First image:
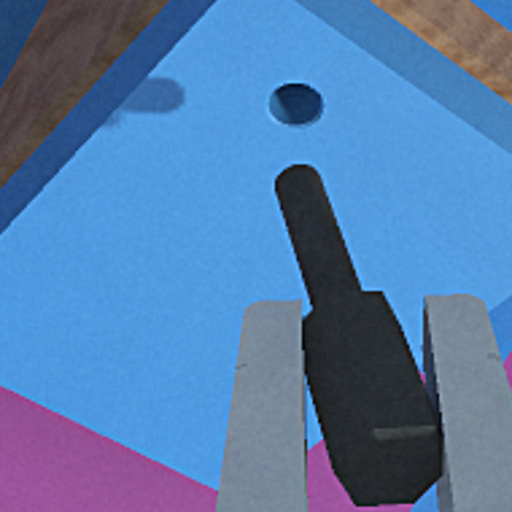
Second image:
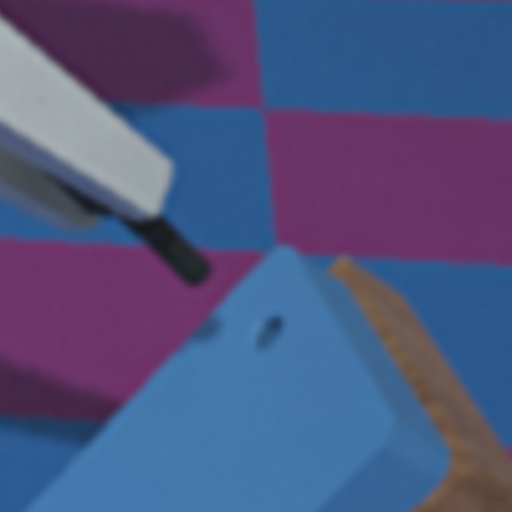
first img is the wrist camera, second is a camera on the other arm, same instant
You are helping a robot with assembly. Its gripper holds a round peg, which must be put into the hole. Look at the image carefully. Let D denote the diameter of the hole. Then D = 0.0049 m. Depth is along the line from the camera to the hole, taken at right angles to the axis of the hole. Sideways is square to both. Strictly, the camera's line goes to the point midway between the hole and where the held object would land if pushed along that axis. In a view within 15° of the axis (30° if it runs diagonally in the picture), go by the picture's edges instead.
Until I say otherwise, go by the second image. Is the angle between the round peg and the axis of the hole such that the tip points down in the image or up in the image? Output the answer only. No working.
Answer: Down
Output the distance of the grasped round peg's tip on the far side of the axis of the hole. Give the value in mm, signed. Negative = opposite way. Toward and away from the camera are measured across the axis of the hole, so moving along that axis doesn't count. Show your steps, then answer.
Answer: The second image: tip at [200, 274], hole at [267, 332]
The first image: tip at [297, 182], hole at [294, 106]
Let g be the gap along the axis, d the offset away from the second image's camera, and s the offset downward in the second image
s ≈ -1.4 mm
In the second image it looks 11.1 mm out along the axis: 0.84 g + 0.54 d = 11.1
In the first image it looks 0.1 mm across the axis (right is positive): -0.9 d - 0.43 s = 0.1
Solving: g = 12.9 mm, d = 0.6 mm
Final answer: +0.6
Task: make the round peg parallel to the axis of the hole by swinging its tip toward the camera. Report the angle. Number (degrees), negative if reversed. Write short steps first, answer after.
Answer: Tip at [200, 274]
10 mm back along its center line: [154, 231]
If it were straight, that would be at [142, 236]
The difference has a component of 5.3 px toward the camera
At about 3.93 px/mm, that's 5.3 / 3.93 = 1.3 mm
Its tail end leans asin(1.3 / 10) = 7° that way, so its tip points away from the camera
Final answer: +7
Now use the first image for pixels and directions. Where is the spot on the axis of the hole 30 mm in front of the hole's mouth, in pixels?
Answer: [299, 344]
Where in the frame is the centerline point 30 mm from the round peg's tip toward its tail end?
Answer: [385, 441]
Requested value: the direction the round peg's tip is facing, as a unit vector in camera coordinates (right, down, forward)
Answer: [-0.20, -0.58, 0.79]
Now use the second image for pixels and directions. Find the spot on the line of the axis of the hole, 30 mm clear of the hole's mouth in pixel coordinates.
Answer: [96, 219]
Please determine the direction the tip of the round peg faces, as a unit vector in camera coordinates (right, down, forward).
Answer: [0.68, 0.53, 0.50]
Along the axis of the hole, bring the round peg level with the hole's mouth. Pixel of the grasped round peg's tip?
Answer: [271, 321]
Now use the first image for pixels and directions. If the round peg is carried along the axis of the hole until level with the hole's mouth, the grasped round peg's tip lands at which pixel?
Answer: [295, 93]
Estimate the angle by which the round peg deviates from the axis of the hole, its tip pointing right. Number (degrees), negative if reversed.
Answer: -11
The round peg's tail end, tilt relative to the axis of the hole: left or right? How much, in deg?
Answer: Right, 11°
